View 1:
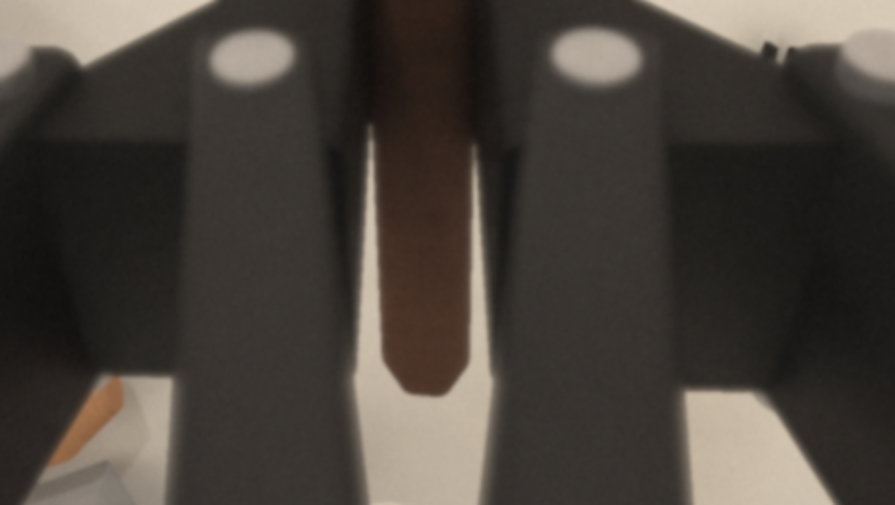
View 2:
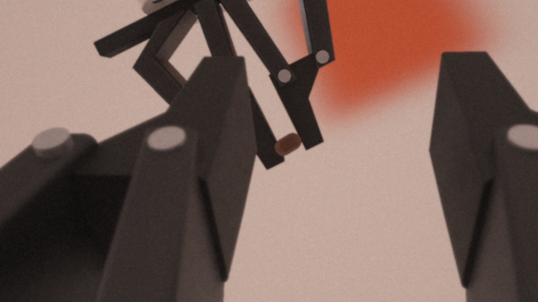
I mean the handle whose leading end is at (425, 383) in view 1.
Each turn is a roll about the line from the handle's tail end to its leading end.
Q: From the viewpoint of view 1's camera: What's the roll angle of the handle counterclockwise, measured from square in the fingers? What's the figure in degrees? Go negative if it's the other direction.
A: -5
